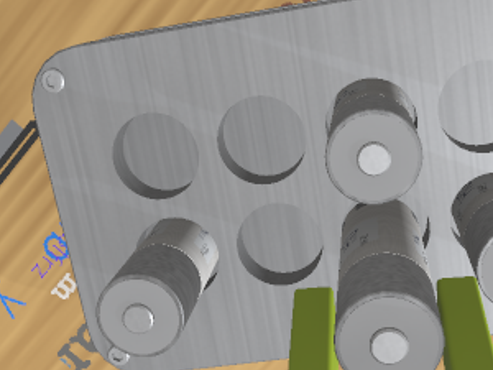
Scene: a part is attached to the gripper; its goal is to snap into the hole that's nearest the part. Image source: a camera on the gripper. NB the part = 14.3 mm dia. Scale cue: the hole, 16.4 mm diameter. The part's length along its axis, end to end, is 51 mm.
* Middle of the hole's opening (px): (385, 230)
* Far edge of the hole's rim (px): (389, 272)
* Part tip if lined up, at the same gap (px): (385, 232)
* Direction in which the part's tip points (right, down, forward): [0.09, -0.30, 0.95]
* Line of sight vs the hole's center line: 17 degrees
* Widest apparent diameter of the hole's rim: 89 px
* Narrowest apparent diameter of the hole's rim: 84 px

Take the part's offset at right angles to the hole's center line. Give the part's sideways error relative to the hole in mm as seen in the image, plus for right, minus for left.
-1 mm

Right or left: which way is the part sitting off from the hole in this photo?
left
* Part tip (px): (380, 233)
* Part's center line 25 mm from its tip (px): (384, 278)
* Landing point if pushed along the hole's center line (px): (380, 231)
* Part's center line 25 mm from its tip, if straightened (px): (384, 278)
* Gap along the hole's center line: 1 mm
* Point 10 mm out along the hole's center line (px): (387, 246)
